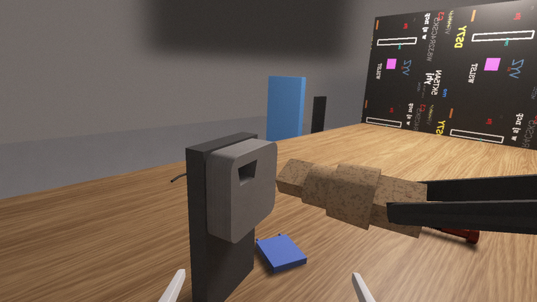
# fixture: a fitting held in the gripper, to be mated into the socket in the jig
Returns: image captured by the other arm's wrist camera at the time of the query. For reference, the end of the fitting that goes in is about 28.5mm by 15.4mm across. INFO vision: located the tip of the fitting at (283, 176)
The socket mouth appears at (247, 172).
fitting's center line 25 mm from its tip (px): (313, 183)
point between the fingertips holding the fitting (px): (390, 201)
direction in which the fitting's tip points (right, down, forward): [-0.89, -0.19, 0.42]
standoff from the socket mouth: 33.0 mm
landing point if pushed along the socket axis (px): (247, 167)
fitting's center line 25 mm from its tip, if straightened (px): (313, 183)
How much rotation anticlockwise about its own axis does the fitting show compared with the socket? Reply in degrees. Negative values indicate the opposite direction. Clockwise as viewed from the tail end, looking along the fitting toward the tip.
19.5
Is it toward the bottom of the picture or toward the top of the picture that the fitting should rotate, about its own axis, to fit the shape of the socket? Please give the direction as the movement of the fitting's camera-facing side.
up
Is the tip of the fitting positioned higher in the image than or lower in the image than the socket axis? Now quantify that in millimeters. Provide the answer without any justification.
4.1 mm higher
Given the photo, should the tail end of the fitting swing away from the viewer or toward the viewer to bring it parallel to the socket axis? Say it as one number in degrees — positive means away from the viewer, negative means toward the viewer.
-2.0
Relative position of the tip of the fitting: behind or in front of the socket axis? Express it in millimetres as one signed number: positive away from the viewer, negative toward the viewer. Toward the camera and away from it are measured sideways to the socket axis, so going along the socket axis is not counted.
-2.0
